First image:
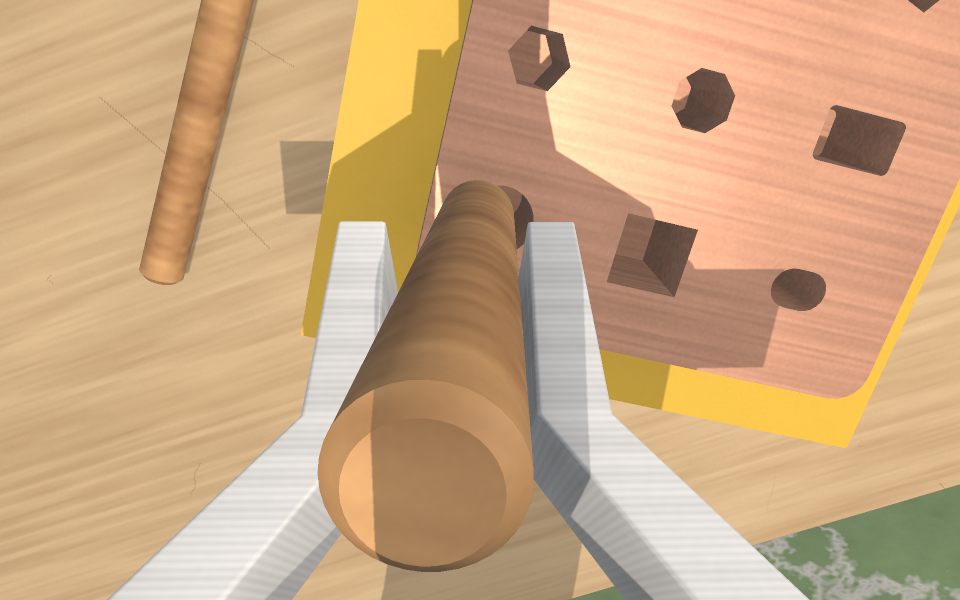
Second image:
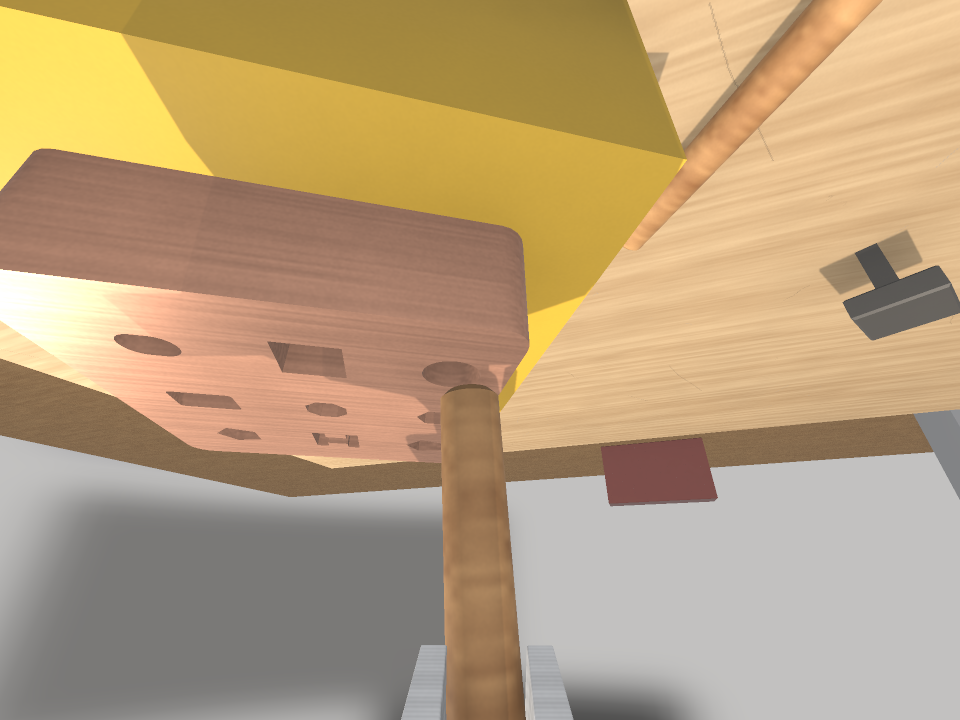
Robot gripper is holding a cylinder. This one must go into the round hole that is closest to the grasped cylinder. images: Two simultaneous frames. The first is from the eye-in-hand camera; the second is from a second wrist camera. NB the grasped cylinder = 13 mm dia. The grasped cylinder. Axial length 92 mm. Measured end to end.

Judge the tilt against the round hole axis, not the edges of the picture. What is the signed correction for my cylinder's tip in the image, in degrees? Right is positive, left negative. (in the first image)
-4°

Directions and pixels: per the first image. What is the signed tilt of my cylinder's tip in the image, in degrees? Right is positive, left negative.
4°

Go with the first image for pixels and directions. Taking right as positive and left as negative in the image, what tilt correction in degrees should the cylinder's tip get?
-4°

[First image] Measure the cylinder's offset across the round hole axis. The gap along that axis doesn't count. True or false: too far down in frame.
False

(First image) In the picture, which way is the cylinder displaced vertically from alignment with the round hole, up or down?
Up

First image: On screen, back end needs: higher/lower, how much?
Lower, 3°

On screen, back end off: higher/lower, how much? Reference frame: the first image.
Higher, 3°

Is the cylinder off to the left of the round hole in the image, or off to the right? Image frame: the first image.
It's off to the left.
